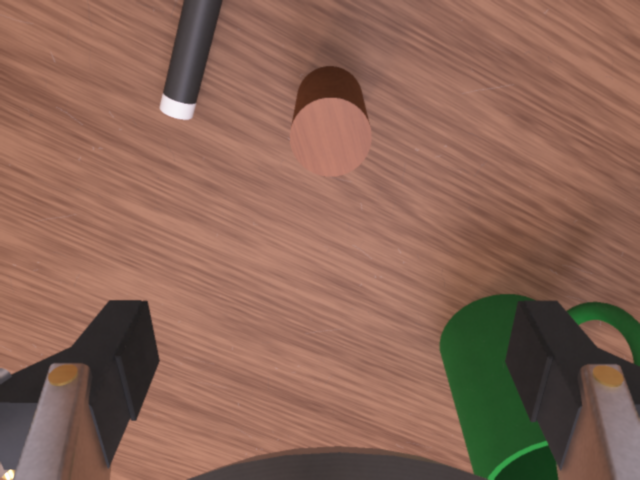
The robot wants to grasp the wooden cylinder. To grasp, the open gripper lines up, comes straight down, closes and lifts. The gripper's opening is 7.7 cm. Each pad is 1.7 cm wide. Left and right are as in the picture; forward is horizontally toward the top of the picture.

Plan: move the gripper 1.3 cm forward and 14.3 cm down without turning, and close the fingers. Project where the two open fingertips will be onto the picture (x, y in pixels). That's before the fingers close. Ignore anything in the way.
[241, 98] and [418, 98]

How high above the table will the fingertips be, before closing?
3.1 cm

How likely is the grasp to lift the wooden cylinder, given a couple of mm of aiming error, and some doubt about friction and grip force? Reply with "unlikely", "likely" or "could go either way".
likely
